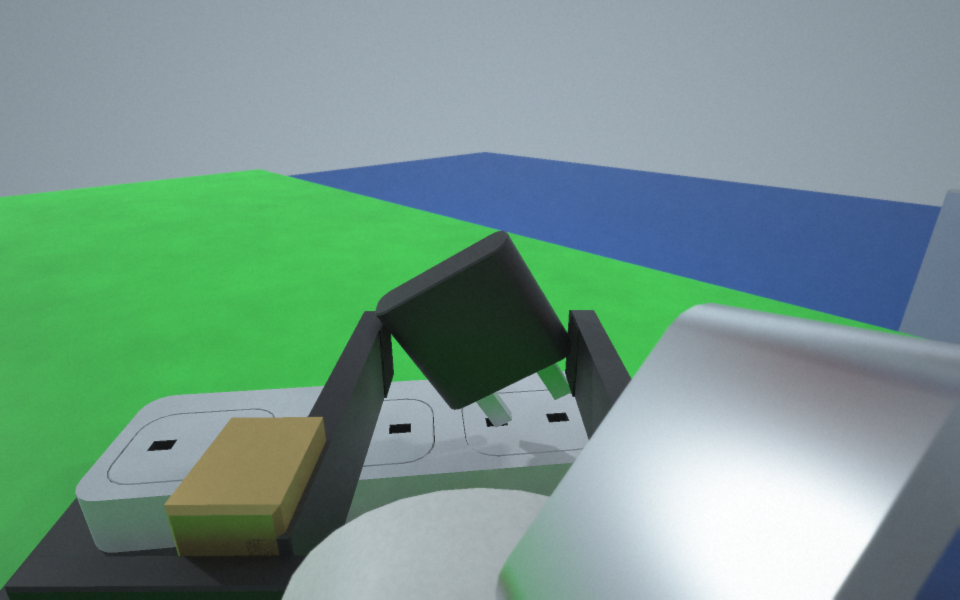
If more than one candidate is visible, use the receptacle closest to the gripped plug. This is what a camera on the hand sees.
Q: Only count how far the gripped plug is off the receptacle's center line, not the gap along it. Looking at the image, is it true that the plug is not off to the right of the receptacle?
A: No
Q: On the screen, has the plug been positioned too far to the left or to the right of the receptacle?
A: It has been positioned too far to the right.
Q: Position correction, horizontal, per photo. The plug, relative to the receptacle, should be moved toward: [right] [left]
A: Left
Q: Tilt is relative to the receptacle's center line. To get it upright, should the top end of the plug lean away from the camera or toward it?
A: away
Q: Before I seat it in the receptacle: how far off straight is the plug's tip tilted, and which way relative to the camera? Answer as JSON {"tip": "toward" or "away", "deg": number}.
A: {"tip": "away", "deg": 10}
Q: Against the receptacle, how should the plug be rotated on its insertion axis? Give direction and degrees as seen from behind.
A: Anticlockwise 6°
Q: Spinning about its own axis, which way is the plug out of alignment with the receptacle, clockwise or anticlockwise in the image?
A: It's out clockwise.
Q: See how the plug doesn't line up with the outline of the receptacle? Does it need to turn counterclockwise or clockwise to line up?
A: counterclockwise
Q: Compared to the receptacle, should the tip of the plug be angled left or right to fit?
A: Left.
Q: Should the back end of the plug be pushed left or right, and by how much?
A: Right, 29°
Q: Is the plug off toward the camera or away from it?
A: toward
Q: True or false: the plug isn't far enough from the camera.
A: True
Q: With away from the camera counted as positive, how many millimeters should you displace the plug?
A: 9.0 mm
